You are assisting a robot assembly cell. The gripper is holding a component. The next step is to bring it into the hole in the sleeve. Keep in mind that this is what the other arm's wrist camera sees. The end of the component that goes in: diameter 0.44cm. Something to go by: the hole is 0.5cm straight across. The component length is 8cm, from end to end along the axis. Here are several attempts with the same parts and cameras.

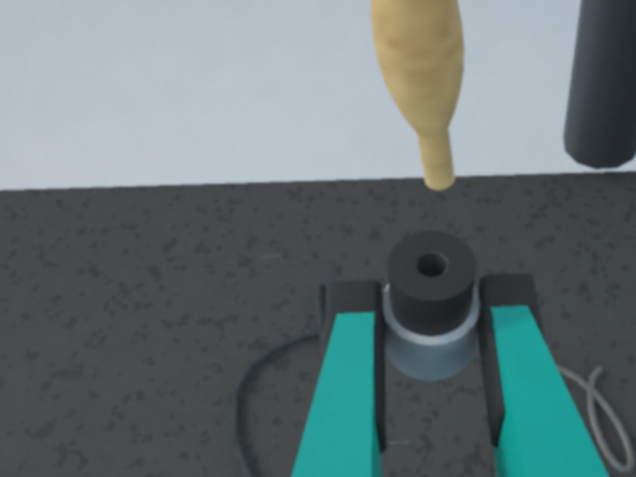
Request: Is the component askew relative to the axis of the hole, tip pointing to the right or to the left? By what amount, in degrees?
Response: Right, 8 deg

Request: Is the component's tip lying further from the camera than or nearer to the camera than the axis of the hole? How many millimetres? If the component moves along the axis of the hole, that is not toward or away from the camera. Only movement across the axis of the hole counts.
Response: Further, 4.2 mm

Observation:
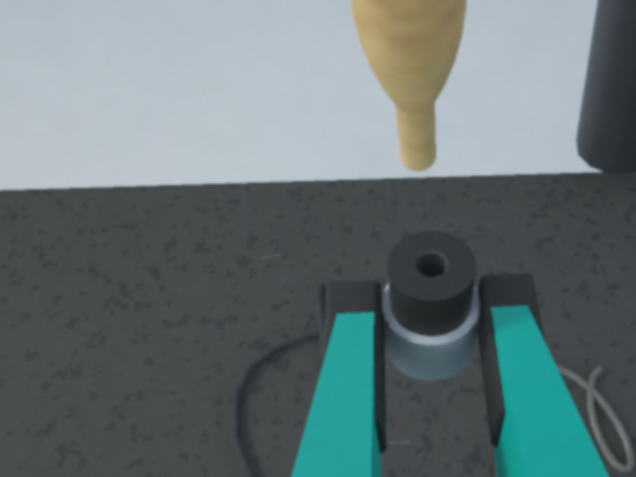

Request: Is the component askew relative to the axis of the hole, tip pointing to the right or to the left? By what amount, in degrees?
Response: Right, 2 deg

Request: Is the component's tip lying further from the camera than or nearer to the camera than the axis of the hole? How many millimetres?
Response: Nearer, 5.2 mm

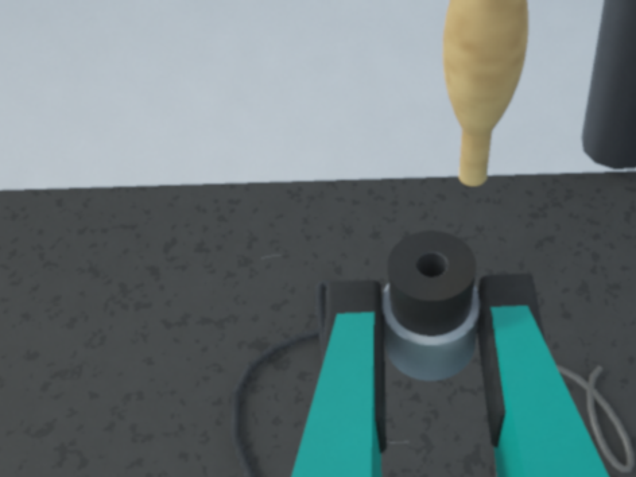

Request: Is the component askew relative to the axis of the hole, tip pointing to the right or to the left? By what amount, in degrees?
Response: 0 deg

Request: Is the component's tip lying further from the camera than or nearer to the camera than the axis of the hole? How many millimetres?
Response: Further, 8.7 mm

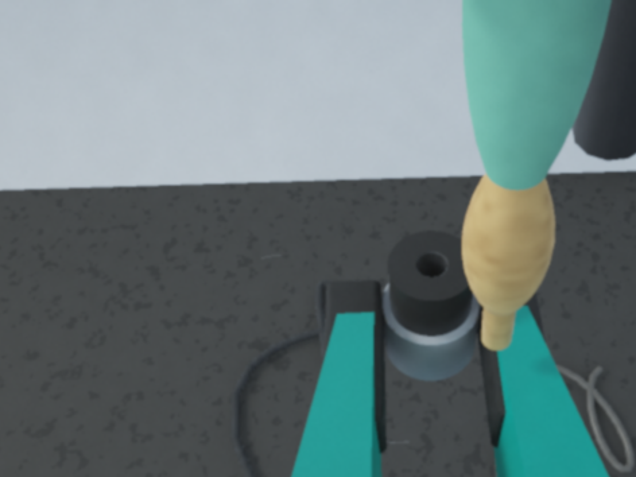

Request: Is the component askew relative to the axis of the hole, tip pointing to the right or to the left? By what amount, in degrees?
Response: Right, 2 deg

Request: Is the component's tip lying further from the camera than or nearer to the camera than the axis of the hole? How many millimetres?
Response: Nearer, 13.9 mm

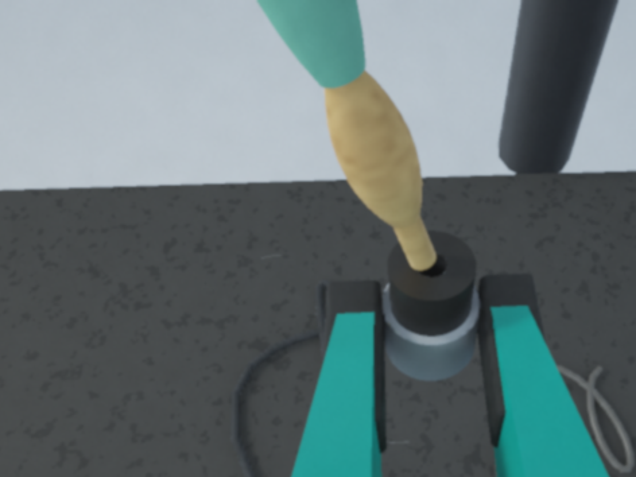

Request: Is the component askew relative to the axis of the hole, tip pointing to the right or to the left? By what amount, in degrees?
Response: Right, 17 deg

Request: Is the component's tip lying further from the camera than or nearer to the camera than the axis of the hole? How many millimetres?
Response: Further, 0.2 mm

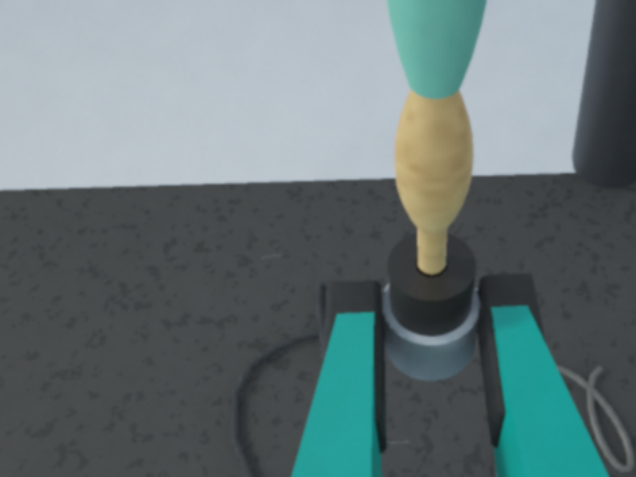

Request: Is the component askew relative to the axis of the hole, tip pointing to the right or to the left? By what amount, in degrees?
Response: 0 deg

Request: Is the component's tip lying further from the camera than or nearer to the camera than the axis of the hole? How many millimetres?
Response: 0.0 mm

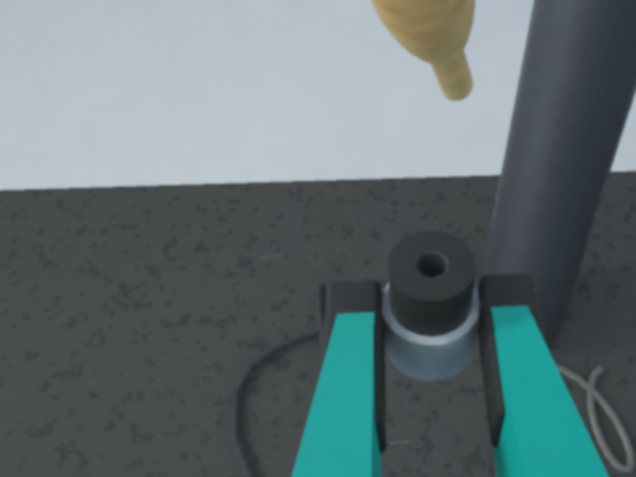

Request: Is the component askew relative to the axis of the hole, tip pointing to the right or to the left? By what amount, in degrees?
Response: Right, 12 deg

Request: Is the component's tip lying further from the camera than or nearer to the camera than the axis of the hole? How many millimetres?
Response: Further, 8.9 mm

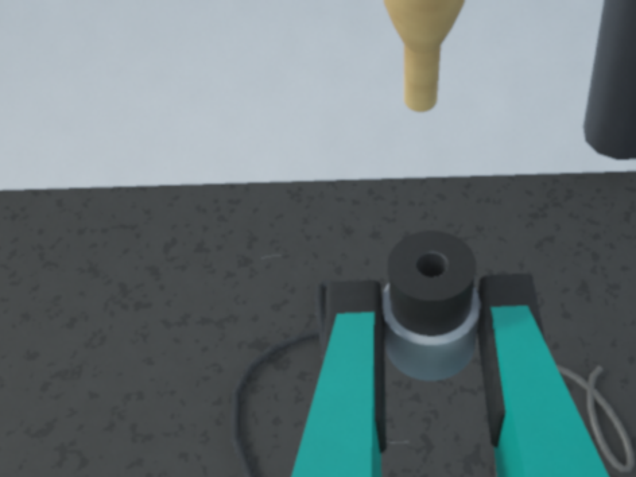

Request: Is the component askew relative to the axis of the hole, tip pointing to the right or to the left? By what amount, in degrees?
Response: Left, 2 deg

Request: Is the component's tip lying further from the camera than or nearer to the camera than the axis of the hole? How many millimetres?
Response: Further, 4.5 mm
